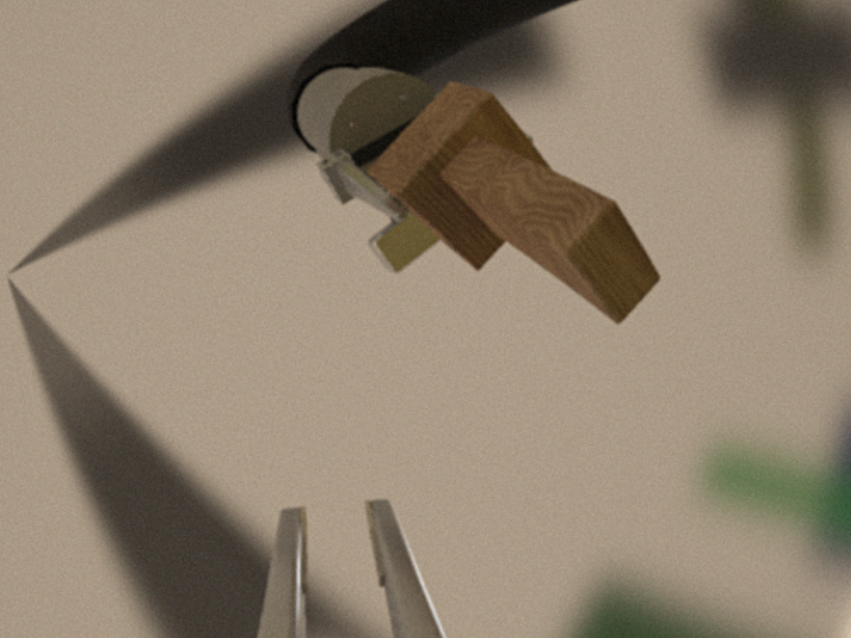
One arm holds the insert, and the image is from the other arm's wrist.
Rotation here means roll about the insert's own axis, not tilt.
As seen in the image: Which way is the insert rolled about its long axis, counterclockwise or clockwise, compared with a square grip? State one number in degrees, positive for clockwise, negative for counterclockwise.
-19
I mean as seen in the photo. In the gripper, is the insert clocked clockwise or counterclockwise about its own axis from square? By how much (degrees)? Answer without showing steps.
counterclockwise, 19°
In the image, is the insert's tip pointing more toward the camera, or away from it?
toward
